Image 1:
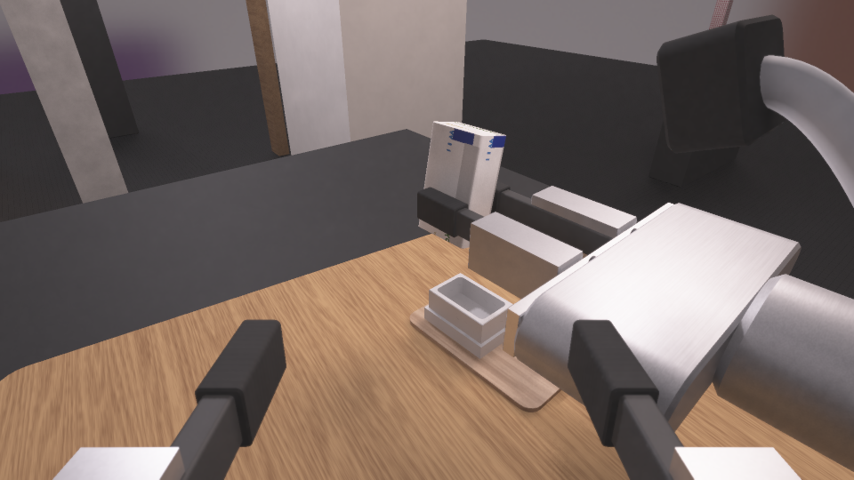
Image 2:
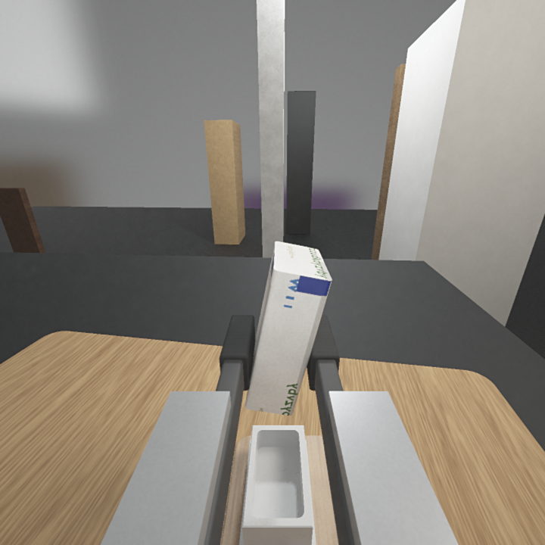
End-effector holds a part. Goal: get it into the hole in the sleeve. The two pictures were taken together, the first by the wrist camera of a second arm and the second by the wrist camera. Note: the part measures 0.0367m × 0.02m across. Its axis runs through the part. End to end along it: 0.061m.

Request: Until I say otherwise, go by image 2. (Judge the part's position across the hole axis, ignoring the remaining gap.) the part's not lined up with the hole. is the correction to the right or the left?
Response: to the right
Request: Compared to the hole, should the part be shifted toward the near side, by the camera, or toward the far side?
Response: Toward the near side, 15.0 mm.
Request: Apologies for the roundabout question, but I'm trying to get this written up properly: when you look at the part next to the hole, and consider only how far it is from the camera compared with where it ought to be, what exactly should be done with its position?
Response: Move it closer to the camera
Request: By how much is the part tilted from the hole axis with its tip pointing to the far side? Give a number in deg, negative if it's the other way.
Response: -1
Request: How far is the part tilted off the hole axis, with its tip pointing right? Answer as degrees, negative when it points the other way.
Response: -12
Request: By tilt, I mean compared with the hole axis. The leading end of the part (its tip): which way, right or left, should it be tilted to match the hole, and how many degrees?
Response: Right, 12°
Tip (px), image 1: (450, 234)
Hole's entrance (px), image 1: (470, 296)
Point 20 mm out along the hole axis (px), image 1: (472, 269)
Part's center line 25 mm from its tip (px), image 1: (457, 193)
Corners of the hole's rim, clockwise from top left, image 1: (435, 289), (460, 276), (507, 304), (482, 320)
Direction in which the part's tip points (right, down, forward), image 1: [-0.14, 0.92, 0.37]
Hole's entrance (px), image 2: (277, 467)
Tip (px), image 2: (270, 379)
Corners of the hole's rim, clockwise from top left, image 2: (257, 429), (298, 429), (305, 517), (250, 517)
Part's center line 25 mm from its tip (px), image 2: (281, 334)
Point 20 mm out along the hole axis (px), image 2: (277, 437)
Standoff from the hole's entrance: 3.85 cm
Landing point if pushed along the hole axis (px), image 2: (271, 437)
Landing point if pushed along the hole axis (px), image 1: (449, 288)
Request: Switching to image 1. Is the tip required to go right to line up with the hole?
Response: Yes
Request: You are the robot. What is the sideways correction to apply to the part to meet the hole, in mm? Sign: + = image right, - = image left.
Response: +13.3 mm
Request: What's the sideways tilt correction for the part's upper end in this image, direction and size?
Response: Left, 7°
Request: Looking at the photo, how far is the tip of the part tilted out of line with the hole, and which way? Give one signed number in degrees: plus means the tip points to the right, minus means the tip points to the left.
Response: -7°
